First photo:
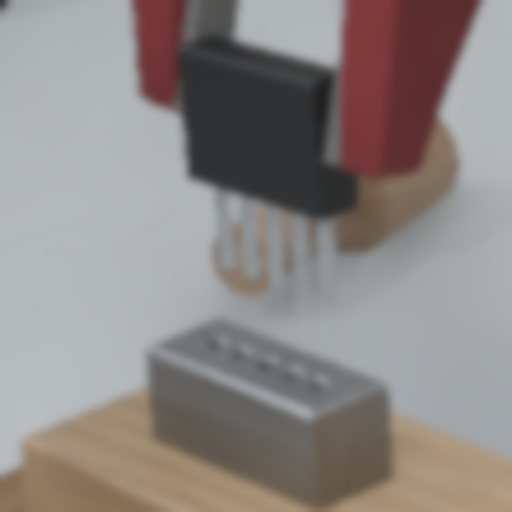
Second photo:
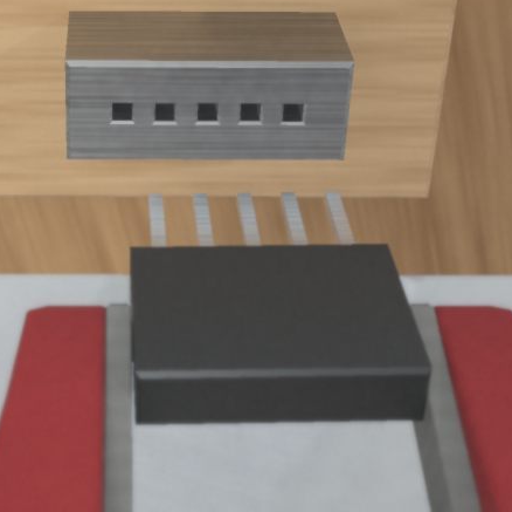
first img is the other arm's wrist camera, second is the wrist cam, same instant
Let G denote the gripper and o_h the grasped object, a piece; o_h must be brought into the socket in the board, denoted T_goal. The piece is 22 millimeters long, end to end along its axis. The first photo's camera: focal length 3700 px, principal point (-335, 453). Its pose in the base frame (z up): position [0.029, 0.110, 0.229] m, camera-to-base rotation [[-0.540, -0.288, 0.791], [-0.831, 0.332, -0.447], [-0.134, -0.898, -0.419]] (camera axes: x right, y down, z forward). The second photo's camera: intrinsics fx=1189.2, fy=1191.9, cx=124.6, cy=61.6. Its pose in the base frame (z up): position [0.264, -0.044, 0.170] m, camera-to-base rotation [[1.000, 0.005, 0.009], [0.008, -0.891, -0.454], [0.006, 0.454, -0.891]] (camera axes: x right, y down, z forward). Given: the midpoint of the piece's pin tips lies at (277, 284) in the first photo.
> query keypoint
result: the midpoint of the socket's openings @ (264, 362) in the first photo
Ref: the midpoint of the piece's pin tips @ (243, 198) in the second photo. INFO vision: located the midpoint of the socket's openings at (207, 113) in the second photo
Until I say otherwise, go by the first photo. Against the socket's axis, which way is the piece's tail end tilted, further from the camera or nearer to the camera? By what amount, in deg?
further, 1°
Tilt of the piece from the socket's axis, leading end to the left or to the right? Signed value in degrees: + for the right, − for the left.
0
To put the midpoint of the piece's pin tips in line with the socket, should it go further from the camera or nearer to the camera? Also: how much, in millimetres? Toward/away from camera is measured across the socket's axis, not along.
nearer, 5 mm
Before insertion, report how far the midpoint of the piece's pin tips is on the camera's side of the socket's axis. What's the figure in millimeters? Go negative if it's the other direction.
-5
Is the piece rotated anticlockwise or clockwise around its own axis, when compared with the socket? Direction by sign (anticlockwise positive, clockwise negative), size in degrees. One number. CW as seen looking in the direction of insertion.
0
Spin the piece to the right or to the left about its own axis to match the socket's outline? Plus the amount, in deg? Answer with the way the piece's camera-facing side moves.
0°
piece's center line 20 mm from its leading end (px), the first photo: (263, 80)
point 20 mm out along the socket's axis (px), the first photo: (249, 161)
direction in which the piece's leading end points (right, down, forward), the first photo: [0.13, 0.91, 0.40]
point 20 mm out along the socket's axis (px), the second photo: (228, 261)
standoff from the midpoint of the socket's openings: 6 mm
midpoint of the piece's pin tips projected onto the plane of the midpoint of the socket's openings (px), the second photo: (237, 160)
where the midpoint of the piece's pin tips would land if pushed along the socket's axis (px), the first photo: (281, 340)
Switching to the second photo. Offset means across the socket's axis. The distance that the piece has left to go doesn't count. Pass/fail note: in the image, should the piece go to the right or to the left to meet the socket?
To the left
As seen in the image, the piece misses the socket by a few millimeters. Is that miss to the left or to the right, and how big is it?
To the right, 2 mm
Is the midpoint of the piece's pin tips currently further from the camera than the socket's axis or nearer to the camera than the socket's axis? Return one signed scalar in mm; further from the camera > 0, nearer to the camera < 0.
5
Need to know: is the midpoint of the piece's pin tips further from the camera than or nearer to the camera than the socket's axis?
further
